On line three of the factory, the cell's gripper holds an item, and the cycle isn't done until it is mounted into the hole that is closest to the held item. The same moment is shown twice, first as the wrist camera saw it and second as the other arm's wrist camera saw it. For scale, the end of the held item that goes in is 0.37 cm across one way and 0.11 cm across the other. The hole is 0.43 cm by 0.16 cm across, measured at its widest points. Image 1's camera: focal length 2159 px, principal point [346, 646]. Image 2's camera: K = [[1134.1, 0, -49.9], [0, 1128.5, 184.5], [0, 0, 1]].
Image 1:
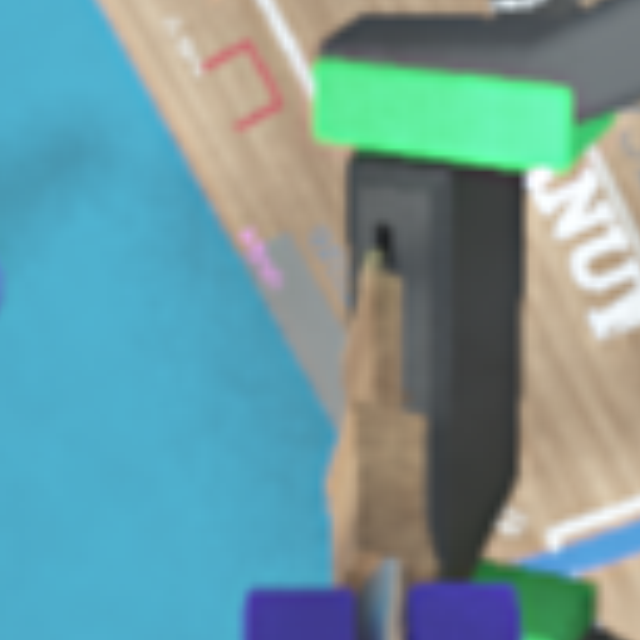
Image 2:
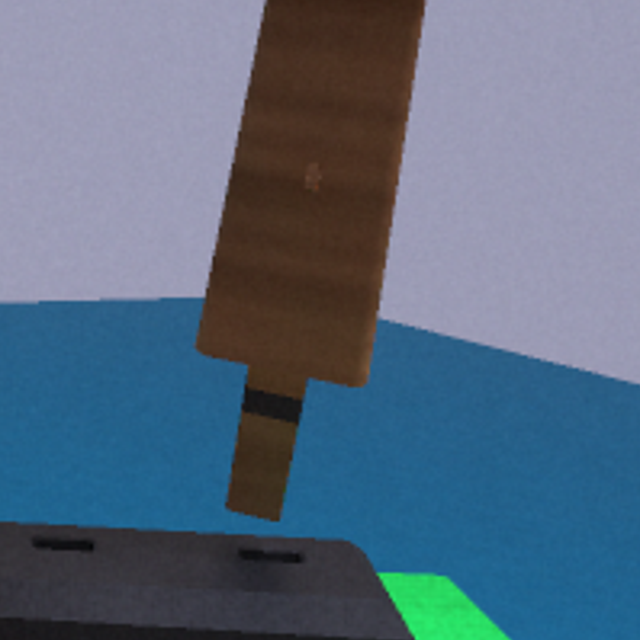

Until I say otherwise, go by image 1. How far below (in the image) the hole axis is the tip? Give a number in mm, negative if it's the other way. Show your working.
Tip at [369, 266], hole at [383, 243]
Gap along the axis ≈ 2.9 mm
Pushed straight in, it lands at [377, 255]
Its miss has a component of 12.4 px toward the bottom of the picture
Scale that way ≈ 9.0 px/mm
Offset = 12.4 / 9.0 = 1.4 mm
Final answer: 1.4
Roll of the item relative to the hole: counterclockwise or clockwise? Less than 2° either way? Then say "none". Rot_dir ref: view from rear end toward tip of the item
Clockwise
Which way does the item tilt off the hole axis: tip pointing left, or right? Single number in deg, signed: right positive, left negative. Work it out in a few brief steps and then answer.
Tip at [369, 266]
50 mm back along its center line: [377, 511]
If it were straight, that would be at [202, 502]
The difference has a component of 168.6 px right
At about 11.48 px/mm, that's 168.6 / 11.48 = 14.7 mm
Its rear end leans asin(14.7 / 50) = 17° that way, so its tip points left
Final answer: -17
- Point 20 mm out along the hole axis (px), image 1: [325, 325]
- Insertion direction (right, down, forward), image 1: [0.29, -0.54, 0.79]
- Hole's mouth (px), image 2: [271, 554]
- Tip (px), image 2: [252, 511]
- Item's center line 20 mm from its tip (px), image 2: [296, 269]
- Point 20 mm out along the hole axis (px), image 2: [295, 278]
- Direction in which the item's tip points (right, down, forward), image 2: [-0.01, 0.88, 0.47]
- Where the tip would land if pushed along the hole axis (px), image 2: [249, 549]
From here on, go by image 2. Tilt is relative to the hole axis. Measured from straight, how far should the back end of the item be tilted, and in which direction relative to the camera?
17°, away from the camera
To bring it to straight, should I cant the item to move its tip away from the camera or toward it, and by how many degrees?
Tip toward the camera, 17°
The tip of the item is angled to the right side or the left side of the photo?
It is angled to the left side.
